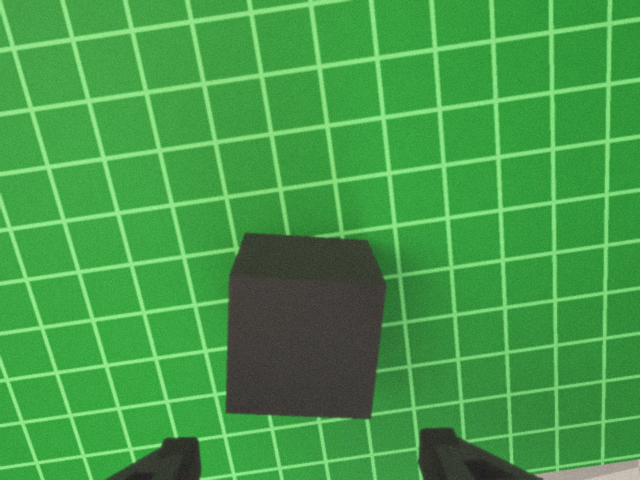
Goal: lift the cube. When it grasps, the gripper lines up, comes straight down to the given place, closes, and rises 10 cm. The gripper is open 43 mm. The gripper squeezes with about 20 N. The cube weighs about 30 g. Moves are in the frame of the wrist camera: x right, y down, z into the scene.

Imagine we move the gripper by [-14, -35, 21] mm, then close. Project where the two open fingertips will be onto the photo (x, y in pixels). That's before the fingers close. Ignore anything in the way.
[163, 269] and [344, 264]

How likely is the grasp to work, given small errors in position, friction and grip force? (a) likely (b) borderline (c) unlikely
c

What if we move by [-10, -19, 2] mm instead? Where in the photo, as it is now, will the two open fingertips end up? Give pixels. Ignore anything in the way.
[155, 353] and [369, 347]

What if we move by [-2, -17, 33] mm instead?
[222, 338] and [387, 333]
